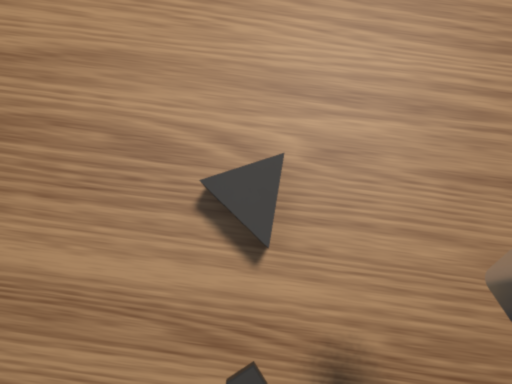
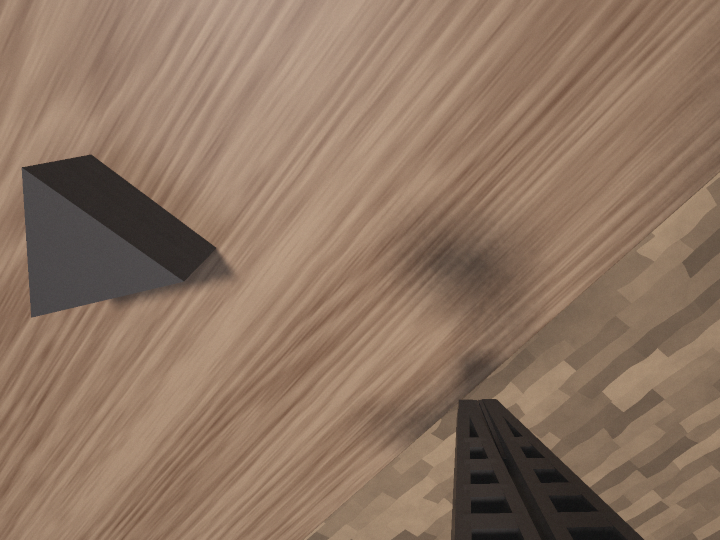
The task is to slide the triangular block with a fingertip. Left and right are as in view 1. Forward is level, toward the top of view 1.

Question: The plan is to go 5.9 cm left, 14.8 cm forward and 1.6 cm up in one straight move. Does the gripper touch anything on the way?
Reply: No.
